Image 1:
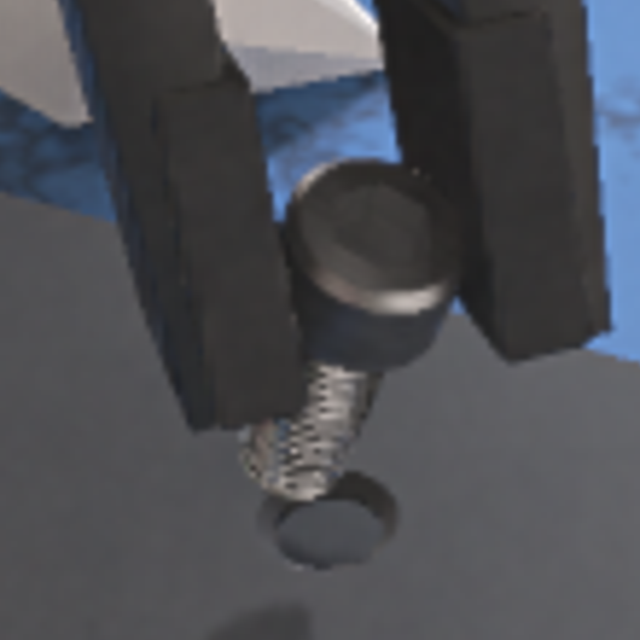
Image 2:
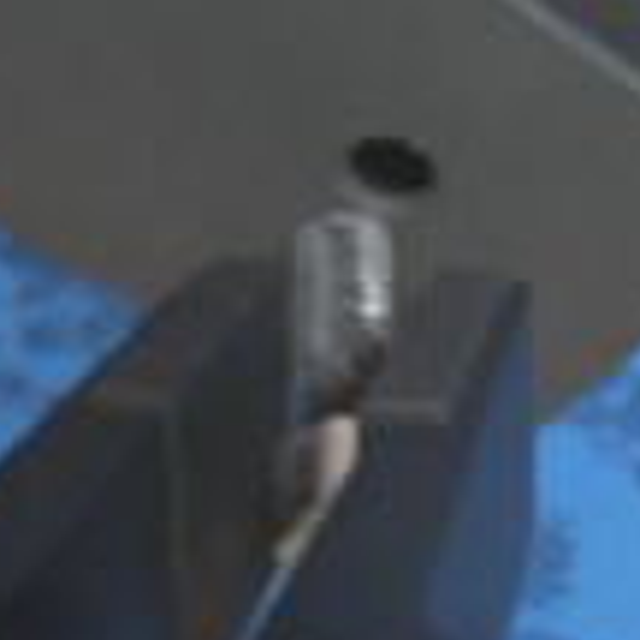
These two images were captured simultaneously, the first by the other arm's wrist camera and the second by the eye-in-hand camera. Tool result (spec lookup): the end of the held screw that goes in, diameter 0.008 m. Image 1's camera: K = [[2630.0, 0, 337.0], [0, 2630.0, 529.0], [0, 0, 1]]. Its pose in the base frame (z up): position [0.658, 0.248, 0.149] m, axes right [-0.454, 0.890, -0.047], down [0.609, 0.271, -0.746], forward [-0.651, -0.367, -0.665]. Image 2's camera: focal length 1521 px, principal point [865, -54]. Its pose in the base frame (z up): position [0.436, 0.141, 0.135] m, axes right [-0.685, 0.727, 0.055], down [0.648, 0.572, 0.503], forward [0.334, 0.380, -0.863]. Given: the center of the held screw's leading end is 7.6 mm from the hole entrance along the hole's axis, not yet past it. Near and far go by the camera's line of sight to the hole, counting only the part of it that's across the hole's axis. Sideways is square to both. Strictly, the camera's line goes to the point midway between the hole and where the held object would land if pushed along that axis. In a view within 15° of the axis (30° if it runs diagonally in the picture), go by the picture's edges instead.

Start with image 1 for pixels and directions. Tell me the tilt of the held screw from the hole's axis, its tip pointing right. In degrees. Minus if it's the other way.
-16

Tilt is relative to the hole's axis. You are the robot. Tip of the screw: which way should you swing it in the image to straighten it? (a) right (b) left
a

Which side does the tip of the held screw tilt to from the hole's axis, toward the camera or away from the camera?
away

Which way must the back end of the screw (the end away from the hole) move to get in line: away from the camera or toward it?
Away from the camera

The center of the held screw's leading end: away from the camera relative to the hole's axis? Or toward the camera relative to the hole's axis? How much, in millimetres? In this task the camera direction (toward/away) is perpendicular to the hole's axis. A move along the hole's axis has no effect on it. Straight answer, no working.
toward, 1 mm

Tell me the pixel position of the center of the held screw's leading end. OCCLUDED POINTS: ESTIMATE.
[290, 456]

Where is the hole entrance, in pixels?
[327, 519]

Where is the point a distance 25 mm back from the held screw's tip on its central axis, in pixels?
[371, 252]

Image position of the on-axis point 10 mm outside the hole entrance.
[315, 423]

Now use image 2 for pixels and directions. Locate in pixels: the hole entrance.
[387, 177]

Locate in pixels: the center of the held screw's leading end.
[342, 235]

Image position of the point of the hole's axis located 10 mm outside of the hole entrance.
[358, 253]

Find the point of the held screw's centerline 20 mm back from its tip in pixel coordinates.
[347, 448]

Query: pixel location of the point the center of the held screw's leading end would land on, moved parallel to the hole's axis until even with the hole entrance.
[365, 178]

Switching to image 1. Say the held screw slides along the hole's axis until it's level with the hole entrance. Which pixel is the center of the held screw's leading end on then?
[300, 528]
